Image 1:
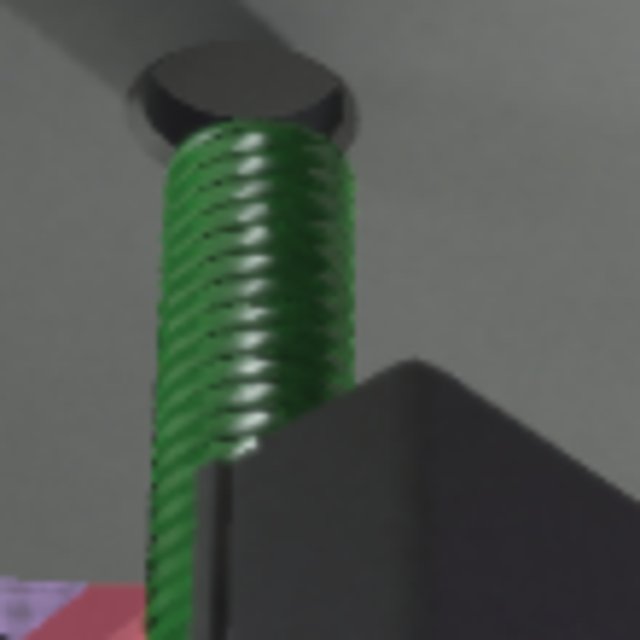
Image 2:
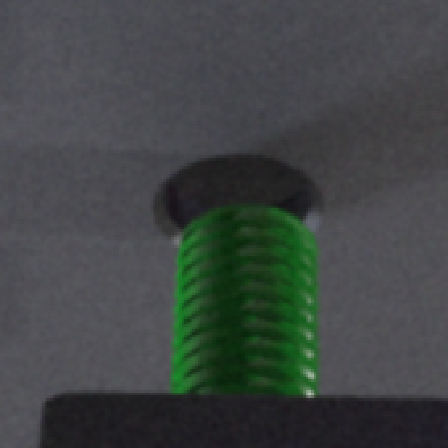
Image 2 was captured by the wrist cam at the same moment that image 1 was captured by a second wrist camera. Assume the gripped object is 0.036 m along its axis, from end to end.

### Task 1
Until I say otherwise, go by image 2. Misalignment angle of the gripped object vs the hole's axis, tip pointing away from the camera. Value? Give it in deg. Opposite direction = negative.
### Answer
4
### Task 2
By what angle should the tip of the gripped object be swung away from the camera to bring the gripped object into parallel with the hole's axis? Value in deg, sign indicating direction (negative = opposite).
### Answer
-4
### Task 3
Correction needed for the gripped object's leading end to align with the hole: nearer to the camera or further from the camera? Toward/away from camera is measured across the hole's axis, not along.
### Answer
further
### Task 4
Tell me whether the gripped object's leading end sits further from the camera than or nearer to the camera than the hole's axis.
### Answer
nearer
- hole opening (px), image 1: [241, 116]
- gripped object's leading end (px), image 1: [260, 178]
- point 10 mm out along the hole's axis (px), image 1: [228, 312]
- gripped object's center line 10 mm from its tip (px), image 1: [255, 369]
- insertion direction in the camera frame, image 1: [0.05, -0.79, 0.61]
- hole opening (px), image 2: [238, 209]
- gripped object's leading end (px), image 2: [247, 247]
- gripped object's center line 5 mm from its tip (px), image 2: [246, 316]
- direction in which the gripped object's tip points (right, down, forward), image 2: [0.01, -0.74, 0.67]
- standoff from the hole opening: 3.4 mm
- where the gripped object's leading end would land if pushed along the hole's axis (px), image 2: [247, 200]
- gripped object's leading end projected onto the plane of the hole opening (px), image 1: [264, 113]
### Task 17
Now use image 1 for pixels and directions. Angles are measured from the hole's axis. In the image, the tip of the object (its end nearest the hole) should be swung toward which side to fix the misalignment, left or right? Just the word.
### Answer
right
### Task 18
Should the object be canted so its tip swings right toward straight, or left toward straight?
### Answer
Right
